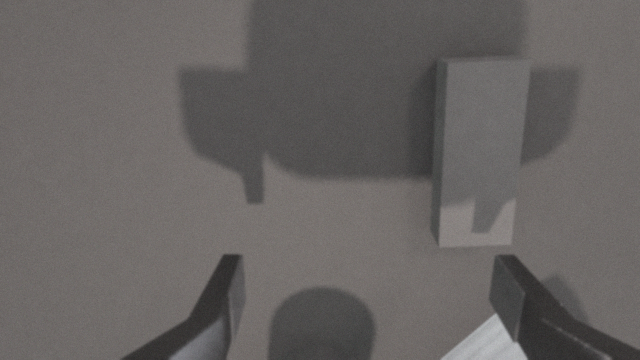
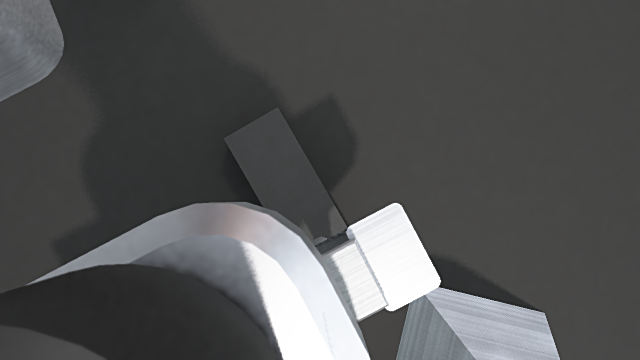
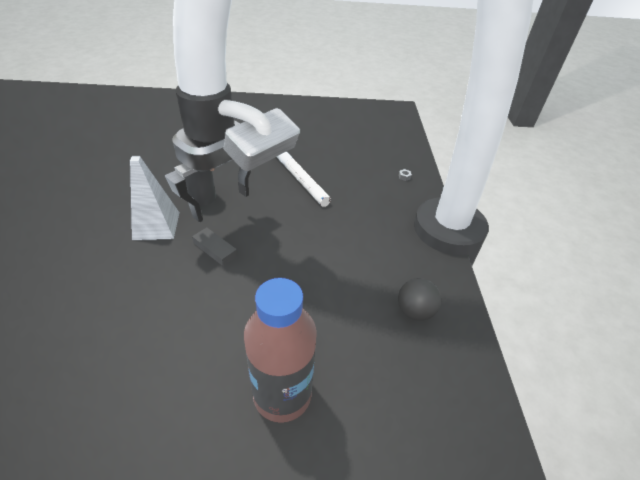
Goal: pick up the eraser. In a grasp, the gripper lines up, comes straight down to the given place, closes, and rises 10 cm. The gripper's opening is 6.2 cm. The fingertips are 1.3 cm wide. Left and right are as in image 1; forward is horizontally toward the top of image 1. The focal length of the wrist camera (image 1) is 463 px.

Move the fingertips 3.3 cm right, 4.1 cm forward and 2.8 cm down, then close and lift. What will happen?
It's held firmly, and lifts cleanly.

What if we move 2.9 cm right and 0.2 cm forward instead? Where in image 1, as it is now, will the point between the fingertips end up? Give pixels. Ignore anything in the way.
(483, 271)

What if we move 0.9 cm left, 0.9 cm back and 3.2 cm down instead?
(330, 249)

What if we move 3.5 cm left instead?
(228, 277)
